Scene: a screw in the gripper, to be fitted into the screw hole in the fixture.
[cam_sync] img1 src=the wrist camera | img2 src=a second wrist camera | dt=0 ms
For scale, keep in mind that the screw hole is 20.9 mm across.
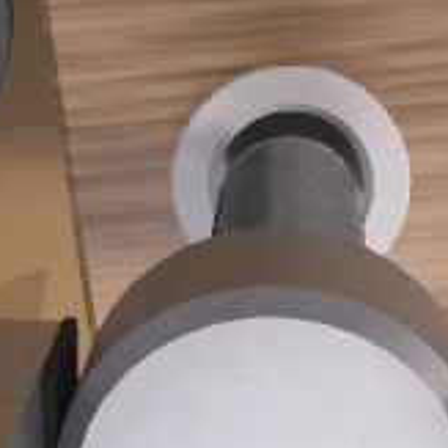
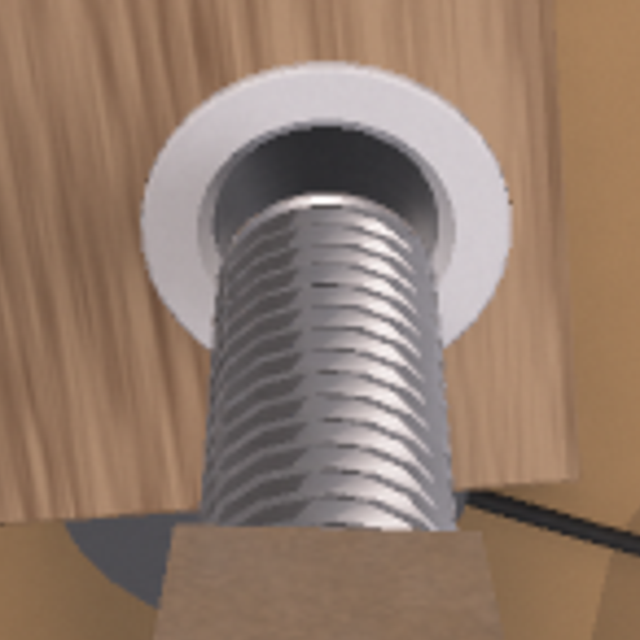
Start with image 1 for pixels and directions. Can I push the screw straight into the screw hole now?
Yes. It's lined up and straight, so slide it straight in.
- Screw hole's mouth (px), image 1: (290, 186)
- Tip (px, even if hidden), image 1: (290, 204)
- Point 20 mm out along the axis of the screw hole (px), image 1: (289, 229)
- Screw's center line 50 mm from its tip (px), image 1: (282, 339)
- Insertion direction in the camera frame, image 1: [-0.01, -0.42, 0.91]
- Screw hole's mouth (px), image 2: (326, 233)
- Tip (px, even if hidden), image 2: (326, 283)
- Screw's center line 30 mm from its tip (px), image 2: (326, 484)
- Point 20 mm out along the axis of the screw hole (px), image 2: (326, 351)
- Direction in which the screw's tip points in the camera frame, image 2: [0.00, -0.45, 0.89]
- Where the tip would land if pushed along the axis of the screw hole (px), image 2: (326, 233)
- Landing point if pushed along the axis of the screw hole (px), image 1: (290, 186)
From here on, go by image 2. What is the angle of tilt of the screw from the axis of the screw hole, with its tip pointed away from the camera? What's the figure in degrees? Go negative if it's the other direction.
0
